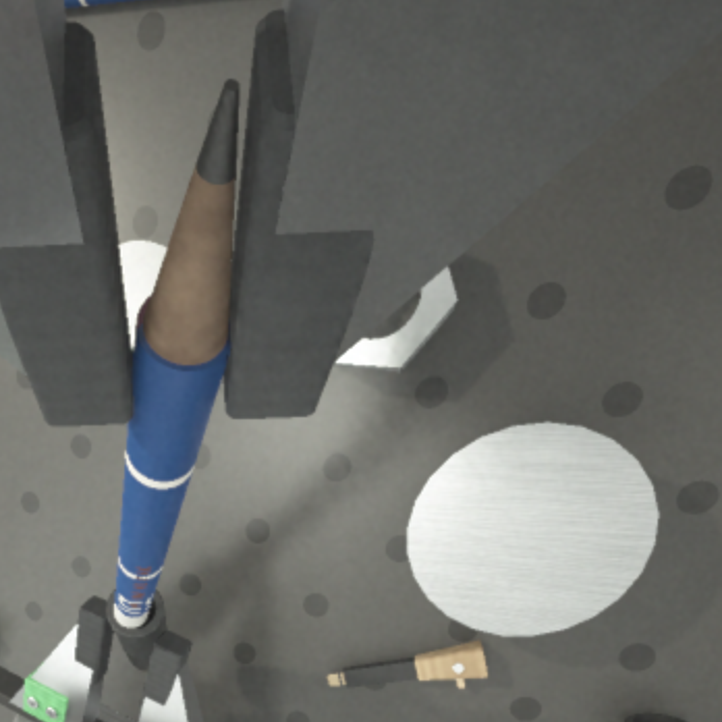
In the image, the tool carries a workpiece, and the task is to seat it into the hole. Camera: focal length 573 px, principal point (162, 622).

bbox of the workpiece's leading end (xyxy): [117, 599, 143, 624]
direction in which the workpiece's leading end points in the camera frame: [-0.10, 0.22, 0.97]
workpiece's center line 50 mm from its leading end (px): (143, 548)
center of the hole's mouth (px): (135, 608)
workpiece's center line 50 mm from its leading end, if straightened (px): (108, 546)
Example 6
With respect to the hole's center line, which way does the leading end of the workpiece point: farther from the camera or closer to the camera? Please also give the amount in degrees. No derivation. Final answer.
farther, 3 degrees
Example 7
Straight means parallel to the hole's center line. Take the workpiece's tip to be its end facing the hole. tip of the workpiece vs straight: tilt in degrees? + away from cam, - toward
+3°
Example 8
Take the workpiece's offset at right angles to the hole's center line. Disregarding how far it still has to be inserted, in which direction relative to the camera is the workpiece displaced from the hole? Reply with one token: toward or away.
toward
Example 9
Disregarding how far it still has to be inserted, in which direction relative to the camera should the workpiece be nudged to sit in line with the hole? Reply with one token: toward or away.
away
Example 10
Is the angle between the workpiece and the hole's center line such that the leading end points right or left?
left
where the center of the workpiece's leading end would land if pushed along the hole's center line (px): (131, 614)
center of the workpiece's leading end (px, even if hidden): (130, 612)
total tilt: 8 degrees
